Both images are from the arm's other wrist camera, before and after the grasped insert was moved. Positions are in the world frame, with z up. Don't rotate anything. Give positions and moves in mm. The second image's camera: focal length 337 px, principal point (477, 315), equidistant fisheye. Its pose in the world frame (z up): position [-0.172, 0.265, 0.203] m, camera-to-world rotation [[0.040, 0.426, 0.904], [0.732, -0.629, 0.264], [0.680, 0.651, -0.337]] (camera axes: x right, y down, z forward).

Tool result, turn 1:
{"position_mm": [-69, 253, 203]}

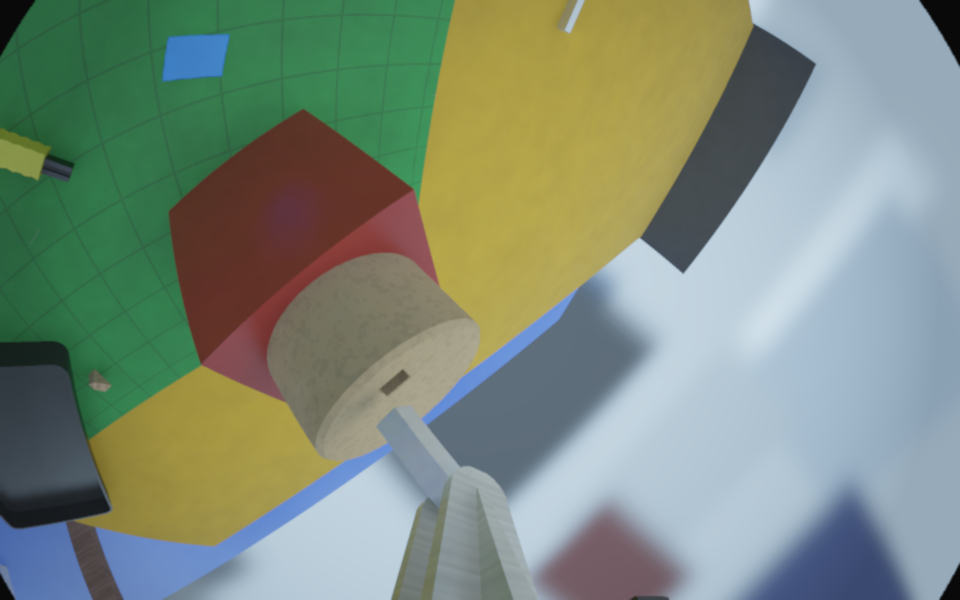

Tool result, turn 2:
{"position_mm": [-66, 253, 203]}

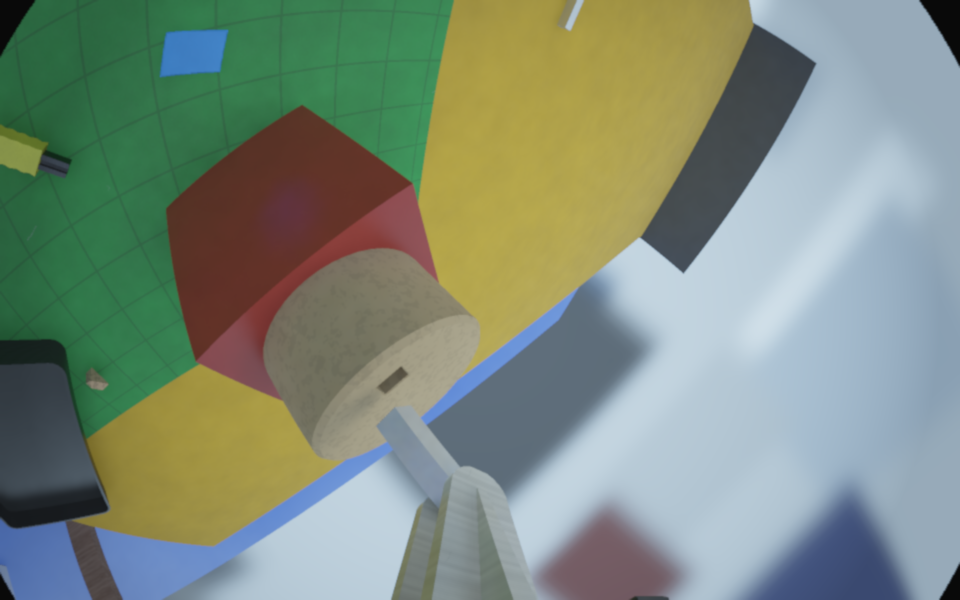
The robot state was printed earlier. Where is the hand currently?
[-66, 253, 203]
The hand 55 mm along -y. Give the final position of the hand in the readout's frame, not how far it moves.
[-66, 198, 203]
